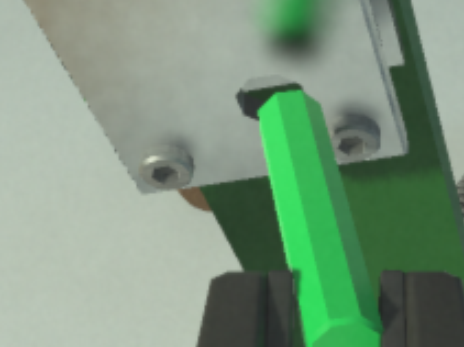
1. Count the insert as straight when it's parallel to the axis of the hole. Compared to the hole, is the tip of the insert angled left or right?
Left.
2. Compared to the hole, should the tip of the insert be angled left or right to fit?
Right.
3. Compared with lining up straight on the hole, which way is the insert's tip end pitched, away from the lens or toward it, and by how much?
Away from the lens, 13.9°
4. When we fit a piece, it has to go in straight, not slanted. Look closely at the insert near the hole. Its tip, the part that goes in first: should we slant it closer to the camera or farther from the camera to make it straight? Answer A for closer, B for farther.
A
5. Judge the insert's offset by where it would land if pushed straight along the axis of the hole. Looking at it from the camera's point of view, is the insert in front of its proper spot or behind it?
front
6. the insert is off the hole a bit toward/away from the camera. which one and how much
toward, 3 mm
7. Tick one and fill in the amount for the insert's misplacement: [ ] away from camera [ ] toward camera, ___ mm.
Toward camera, 3 mm
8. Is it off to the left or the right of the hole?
right
